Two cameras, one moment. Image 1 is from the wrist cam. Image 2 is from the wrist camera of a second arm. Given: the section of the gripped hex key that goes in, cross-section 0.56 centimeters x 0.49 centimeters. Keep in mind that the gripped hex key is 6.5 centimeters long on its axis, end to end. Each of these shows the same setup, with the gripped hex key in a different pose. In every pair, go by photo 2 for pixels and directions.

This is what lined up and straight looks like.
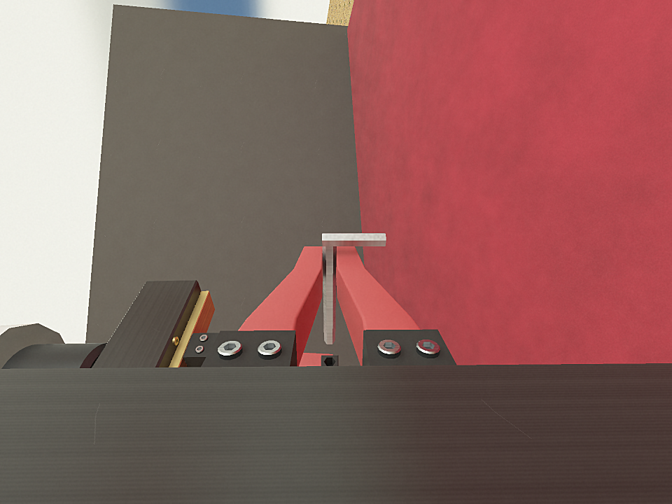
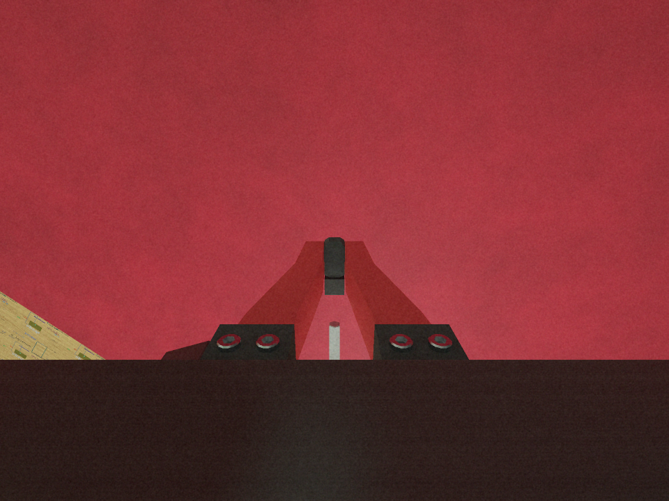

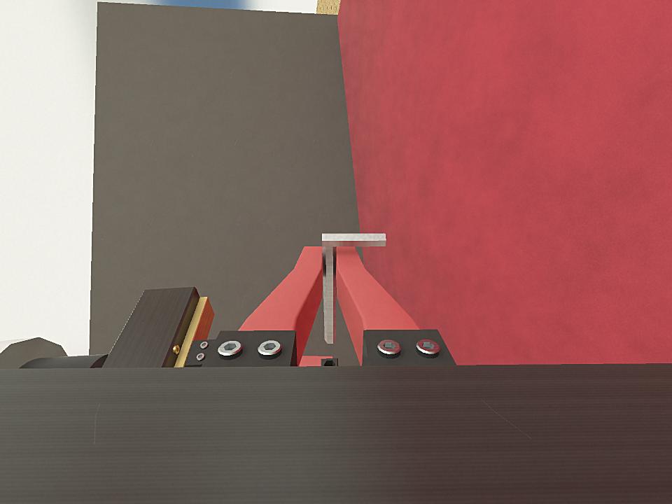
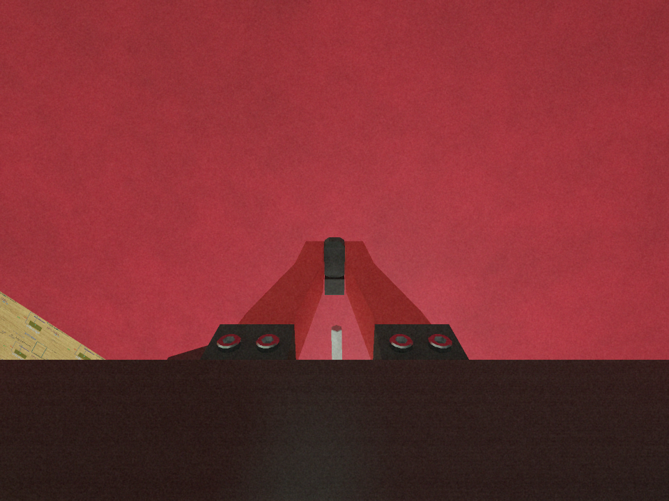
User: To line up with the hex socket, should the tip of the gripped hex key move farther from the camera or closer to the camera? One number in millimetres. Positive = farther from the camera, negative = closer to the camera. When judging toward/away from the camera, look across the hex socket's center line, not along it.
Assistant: -1
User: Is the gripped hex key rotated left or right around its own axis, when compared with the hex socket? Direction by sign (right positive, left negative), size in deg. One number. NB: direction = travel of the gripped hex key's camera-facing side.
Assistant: 1
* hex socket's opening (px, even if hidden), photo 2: (334, 290)
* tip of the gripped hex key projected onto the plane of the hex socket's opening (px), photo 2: (336, 289)

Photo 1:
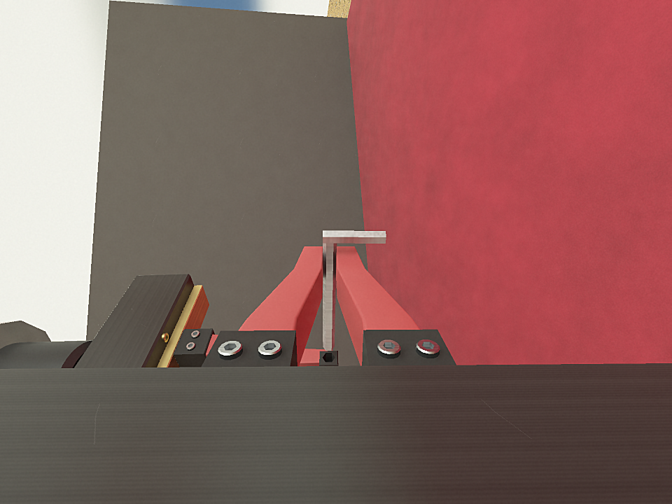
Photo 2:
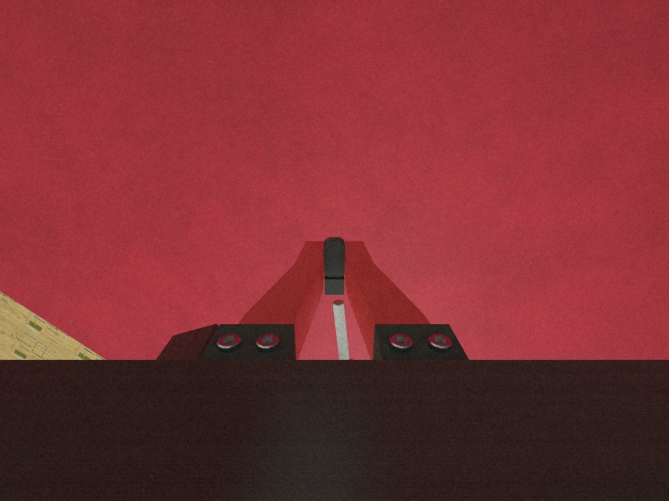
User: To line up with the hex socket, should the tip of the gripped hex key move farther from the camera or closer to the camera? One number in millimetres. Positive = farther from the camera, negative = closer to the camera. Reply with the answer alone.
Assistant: 0
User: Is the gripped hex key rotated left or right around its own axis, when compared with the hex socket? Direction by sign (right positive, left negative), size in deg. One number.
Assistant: 0
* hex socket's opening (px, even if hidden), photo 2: (334, 290)
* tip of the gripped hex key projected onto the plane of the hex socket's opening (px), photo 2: (338, 290)

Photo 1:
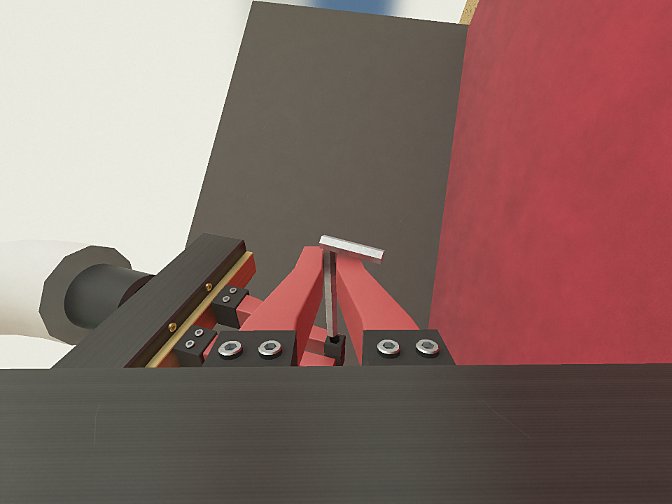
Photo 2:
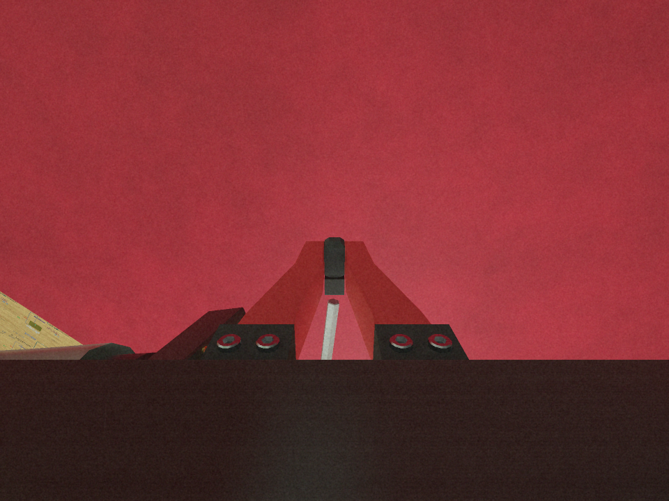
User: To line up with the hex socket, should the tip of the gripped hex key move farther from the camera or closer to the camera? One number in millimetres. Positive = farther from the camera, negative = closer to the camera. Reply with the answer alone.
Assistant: 1
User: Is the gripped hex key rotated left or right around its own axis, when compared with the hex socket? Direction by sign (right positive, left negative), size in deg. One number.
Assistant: 5
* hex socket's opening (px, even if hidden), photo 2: (334, 290)
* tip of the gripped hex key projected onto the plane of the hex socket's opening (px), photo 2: (333, 291)

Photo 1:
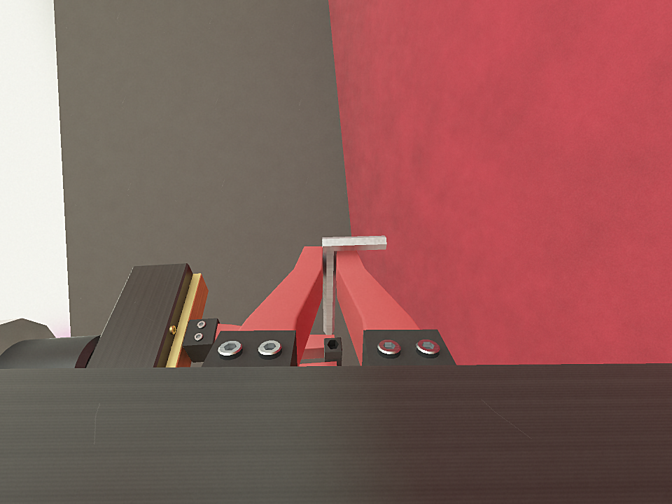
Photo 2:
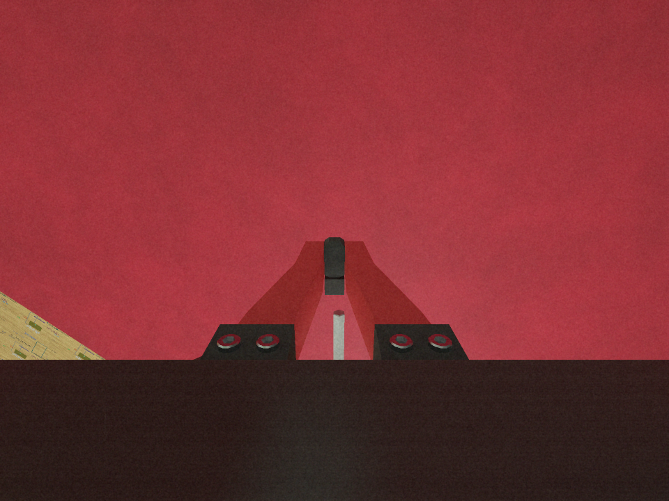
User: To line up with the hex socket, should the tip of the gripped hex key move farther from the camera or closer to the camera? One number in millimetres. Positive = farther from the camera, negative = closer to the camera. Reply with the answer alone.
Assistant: 2
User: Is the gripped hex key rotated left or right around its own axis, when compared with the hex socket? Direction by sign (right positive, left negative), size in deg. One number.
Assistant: 1
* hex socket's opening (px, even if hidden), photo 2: (334, 290)
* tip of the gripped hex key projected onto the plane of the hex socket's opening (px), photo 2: (339, 292)
